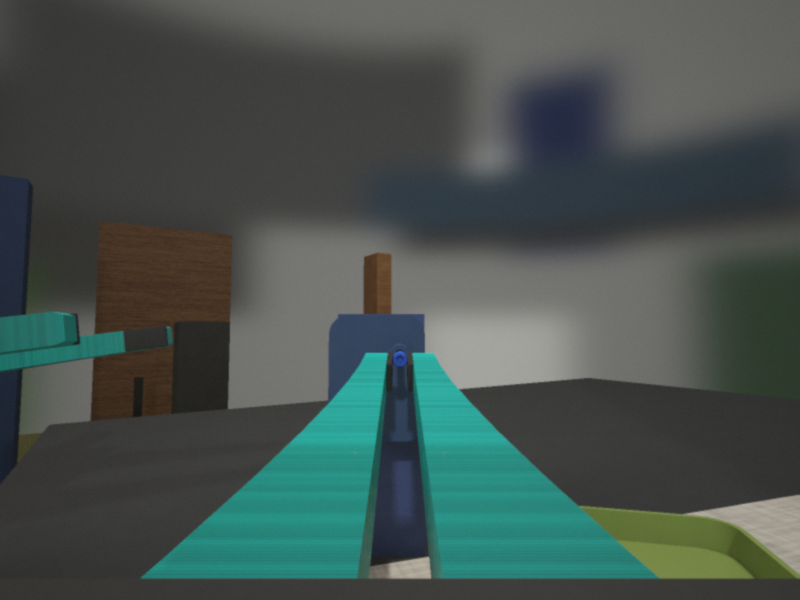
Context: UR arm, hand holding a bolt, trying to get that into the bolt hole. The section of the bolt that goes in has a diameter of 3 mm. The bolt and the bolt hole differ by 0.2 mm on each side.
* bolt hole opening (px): x=399, y=354
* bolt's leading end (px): x=400, y=354
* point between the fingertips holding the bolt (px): x=399, y=364
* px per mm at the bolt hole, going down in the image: 2.6
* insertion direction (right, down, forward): [0.00, 0.07, 1.00]

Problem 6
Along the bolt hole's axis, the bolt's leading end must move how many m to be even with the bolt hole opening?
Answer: Hard to tell when looking along the axis: probably 0.000 to 0.008 m. A look from the side would help.
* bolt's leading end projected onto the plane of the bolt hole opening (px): x=400, y=354
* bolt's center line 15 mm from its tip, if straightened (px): x=400, y=357

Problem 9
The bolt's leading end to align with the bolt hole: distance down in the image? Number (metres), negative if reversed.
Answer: 0.000
